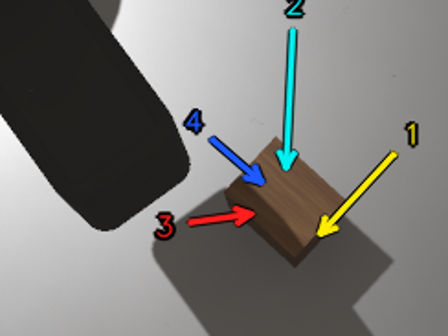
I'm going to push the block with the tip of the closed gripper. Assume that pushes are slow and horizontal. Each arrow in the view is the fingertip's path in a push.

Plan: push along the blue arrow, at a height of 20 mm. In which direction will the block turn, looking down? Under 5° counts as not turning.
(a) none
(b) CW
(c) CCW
a
